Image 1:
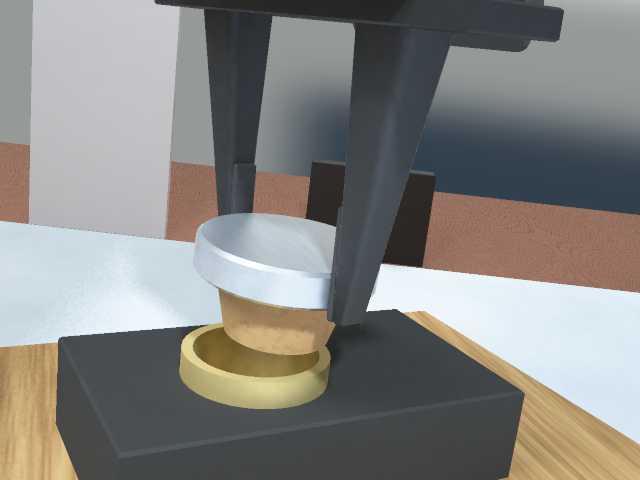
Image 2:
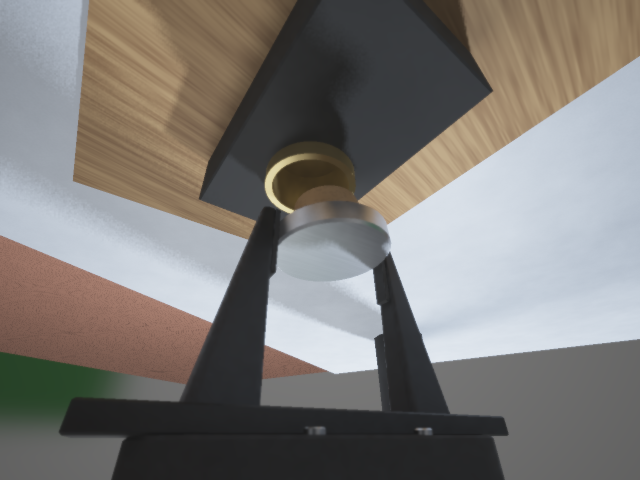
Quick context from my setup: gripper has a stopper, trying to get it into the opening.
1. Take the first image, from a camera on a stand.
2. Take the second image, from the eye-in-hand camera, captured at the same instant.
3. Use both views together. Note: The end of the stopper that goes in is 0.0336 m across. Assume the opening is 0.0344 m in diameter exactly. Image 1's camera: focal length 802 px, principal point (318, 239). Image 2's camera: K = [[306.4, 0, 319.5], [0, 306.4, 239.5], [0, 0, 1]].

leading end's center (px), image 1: (275, 331)
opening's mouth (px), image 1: (256, 349)
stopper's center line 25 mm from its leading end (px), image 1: (290, 240)
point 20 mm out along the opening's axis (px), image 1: (263, 279)
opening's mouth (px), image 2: (310, 188)
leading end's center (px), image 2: (326, 207)
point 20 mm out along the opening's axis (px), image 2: (311, 225)
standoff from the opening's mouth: 8.1 mm
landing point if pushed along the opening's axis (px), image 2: (325, 193)
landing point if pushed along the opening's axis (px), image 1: (272, 359)
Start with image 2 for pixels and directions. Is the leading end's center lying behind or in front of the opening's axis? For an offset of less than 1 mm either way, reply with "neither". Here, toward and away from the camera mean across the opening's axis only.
behind
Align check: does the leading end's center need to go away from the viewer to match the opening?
no
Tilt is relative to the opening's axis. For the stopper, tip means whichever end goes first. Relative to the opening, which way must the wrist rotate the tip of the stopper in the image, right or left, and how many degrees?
Right, 3 degrees
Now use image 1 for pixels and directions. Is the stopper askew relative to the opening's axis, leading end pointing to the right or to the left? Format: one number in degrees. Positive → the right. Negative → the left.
-3
